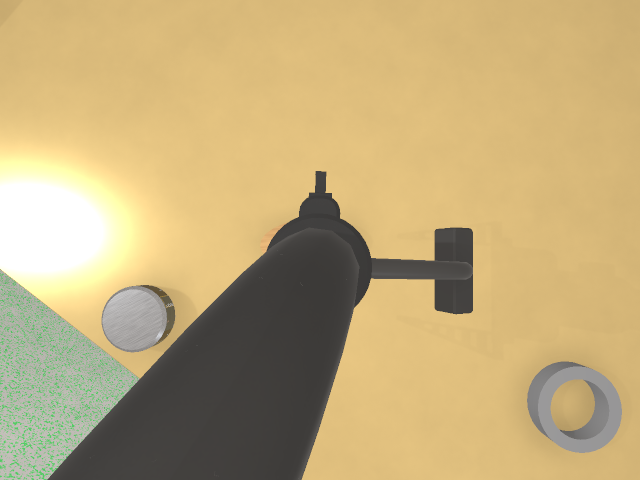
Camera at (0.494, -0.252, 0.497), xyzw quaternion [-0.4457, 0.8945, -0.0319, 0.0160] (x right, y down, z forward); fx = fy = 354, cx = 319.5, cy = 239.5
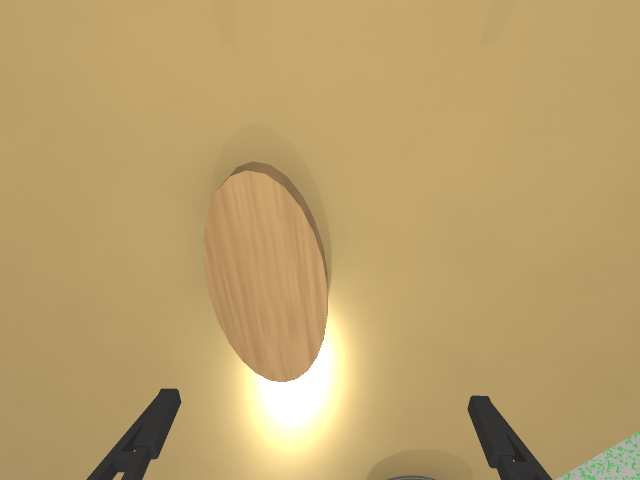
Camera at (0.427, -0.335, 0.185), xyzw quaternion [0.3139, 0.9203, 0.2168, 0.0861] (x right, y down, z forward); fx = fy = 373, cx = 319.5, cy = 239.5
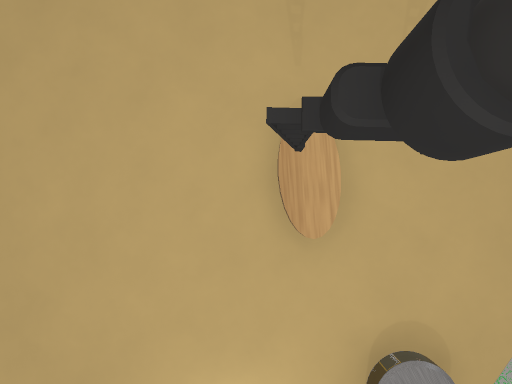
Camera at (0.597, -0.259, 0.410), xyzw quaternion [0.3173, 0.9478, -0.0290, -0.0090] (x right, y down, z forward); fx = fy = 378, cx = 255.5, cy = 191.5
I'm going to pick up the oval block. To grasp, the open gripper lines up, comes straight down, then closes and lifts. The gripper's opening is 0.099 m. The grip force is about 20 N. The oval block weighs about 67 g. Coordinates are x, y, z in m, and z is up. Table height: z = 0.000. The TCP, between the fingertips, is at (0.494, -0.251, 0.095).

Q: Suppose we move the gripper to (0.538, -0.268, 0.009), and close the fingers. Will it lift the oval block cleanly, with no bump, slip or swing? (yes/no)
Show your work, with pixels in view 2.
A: Open fingertips: (158, 286) and (331, 289)
Their height above the table: 0.009 m
Way in: clear.
The fingers overlap it by 0.007 m from their tips.
Width at the pads: 0.064 m
Once gripped, the pads press on it head-on.
Weight: about 67 g
Center of mass: (269, 284), 0.002 m horizontally from the middle of where it's gripped
The pads can hold that.
Answer: yes
